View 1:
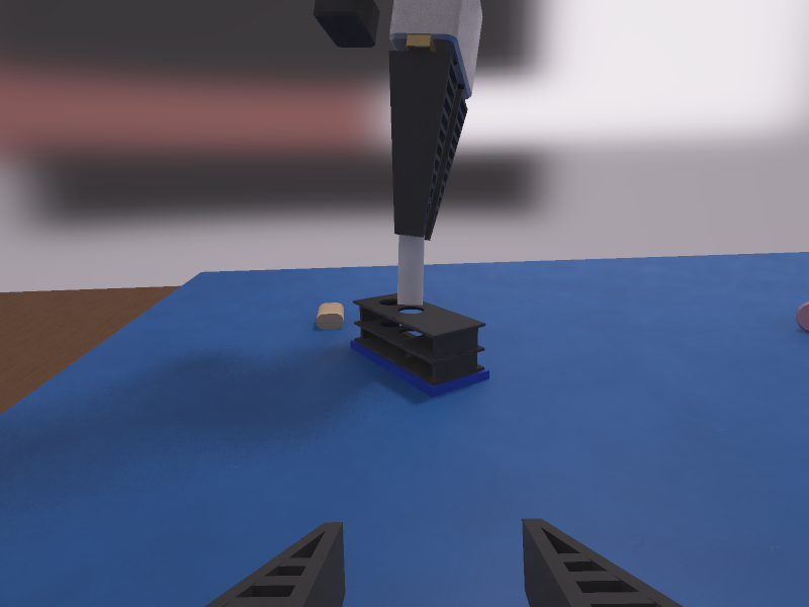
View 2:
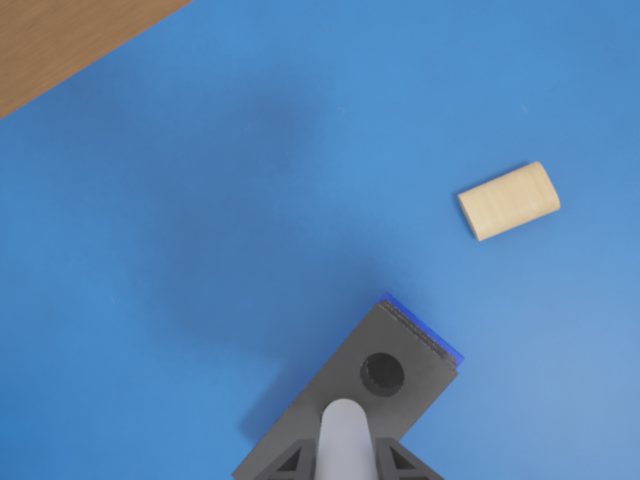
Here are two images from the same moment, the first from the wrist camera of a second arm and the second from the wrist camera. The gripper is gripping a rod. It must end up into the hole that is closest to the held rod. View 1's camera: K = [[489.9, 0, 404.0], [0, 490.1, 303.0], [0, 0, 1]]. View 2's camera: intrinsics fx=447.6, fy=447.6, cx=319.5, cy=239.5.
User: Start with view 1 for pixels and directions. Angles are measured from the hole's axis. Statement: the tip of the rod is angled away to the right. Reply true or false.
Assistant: false
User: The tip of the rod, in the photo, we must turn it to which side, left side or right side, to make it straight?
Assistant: right
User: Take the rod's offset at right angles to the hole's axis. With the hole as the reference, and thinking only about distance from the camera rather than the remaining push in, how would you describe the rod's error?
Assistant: Further from the camera than the target
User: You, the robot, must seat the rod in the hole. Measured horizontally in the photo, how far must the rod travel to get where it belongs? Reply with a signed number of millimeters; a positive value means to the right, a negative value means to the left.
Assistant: +0.6 mm
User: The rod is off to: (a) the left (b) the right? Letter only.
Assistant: a
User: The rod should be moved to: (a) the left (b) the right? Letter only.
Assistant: b
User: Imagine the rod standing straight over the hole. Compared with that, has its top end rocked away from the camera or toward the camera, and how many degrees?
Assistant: Away from the camera, 12.9 degrees.
